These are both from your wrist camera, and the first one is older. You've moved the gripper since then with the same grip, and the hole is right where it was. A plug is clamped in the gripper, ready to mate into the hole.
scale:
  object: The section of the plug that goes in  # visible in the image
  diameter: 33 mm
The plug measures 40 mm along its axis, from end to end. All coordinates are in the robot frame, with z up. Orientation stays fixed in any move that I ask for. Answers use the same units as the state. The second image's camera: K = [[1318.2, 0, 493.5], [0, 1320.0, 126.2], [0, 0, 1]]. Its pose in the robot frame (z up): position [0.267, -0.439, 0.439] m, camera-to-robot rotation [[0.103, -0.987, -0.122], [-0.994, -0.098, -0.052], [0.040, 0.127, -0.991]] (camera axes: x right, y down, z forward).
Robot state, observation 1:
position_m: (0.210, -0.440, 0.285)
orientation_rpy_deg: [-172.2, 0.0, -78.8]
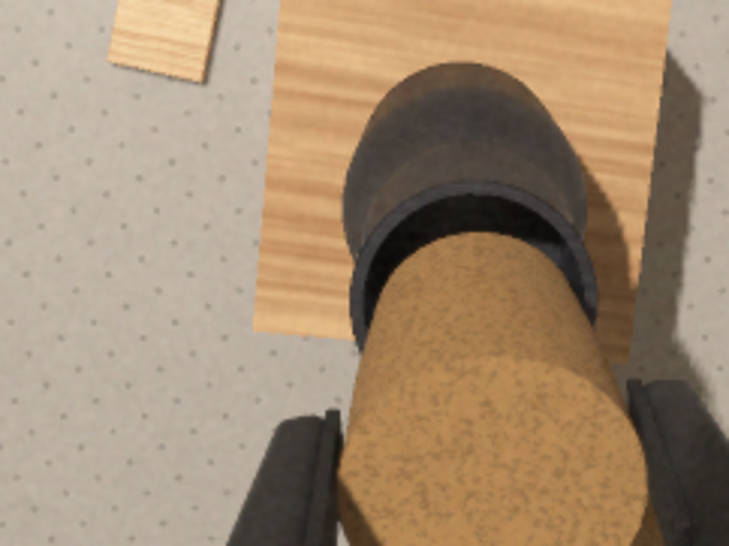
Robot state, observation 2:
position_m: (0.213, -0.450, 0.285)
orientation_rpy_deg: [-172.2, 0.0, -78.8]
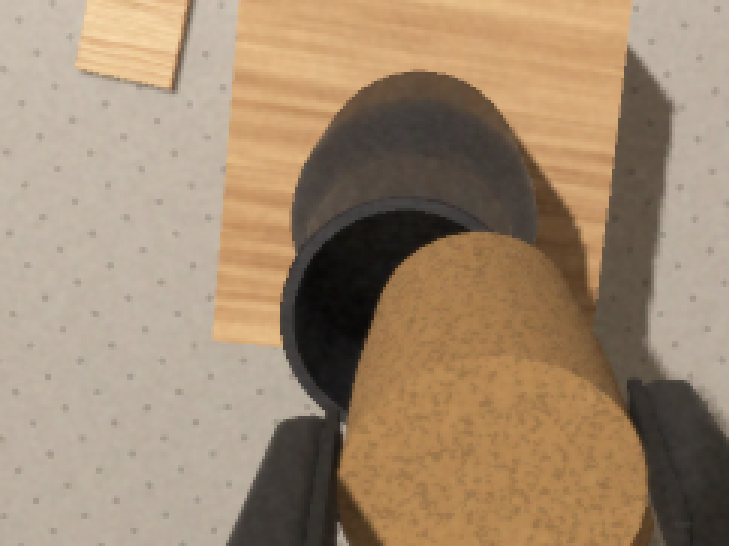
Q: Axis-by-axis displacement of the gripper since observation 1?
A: (0.003, -0.010, 0.000)
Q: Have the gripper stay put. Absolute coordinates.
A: (0.213, -0.450, 0.285)
